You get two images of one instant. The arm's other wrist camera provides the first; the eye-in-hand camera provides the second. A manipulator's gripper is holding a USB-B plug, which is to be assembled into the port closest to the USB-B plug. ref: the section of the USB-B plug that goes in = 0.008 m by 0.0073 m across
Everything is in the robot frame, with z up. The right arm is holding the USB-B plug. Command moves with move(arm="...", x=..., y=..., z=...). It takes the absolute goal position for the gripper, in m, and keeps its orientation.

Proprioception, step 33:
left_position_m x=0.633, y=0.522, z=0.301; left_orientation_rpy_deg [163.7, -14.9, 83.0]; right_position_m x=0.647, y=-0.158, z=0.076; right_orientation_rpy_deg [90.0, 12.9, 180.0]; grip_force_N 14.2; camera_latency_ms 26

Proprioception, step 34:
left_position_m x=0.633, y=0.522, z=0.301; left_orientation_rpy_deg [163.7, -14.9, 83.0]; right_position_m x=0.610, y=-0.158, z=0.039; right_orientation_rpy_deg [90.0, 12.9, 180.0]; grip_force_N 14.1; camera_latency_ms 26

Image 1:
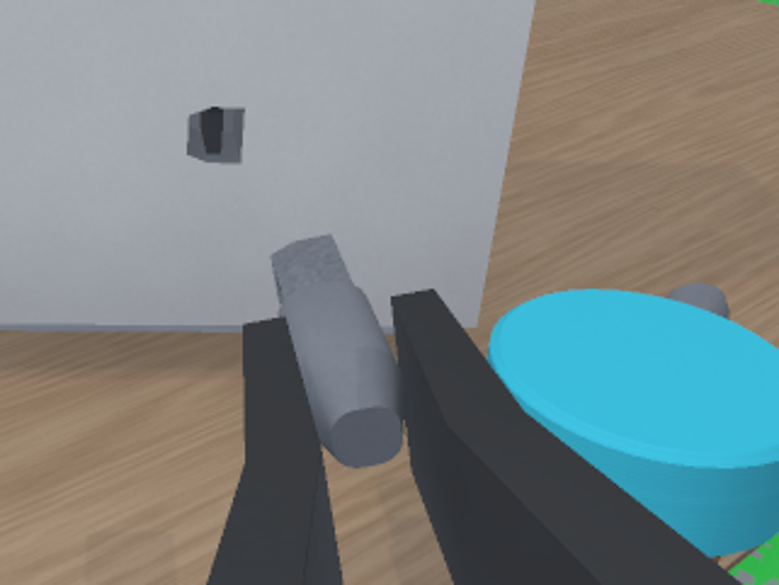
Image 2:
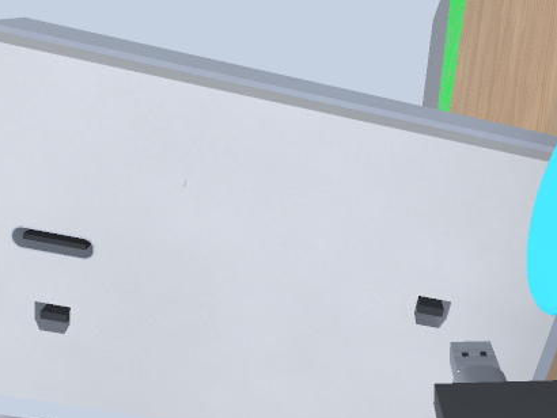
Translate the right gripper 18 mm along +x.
move(arm="right", x=0.628, y=-0.158, z=0.039)
